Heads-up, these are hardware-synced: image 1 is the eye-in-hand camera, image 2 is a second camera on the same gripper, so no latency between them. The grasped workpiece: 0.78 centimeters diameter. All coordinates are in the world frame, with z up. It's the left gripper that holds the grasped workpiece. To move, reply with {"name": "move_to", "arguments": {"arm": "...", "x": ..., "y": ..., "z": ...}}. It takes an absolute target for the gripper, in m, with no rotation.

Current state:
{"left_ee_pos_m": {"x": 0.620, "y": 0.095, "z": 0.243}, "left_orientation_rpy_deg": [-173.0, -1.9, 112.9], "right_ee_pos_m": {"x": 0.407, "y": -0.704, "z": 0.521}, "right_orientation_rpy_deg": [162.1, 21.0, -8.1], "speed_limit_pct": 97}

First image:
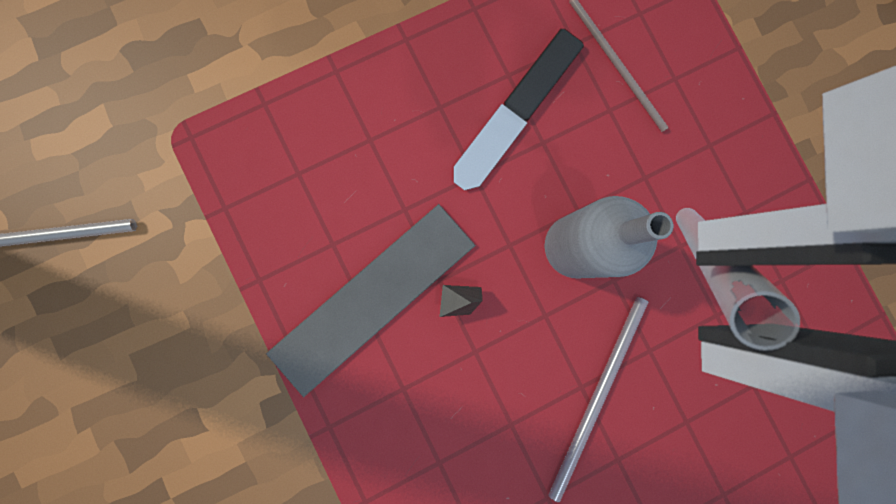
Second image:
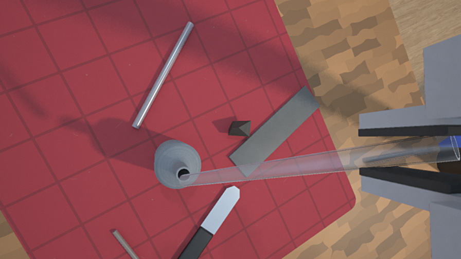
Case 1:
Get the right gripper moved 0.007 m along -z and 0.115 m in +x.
{"name": "move_to", "arguments": {"arm": "right", "x": 0.522, "y": -0.704, "z": 0.514}}
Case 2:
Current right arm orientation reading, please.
[162.1, 21.0, -8.1]
